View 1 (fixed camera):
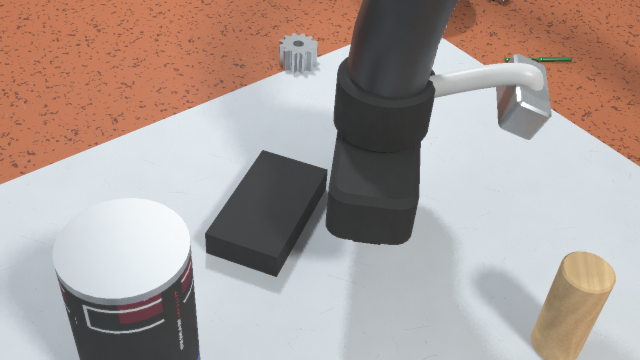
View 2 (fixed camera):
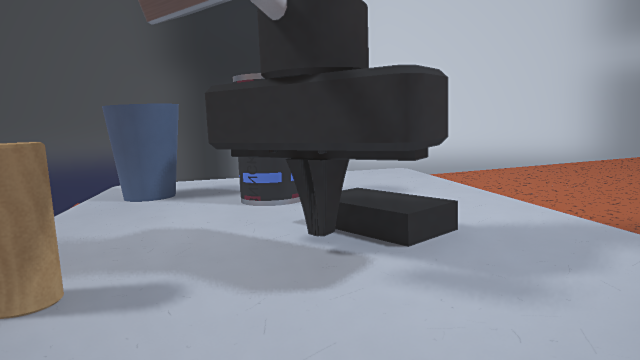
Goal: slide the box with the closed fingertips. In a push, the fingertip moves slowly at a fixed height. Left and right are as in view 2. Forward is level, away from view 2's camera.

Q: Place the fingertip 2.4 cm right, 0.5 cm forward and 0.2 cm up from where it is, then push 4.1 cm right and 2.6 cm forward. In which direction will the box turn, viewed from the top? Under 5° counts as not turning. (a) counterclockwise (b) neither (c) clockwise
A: a
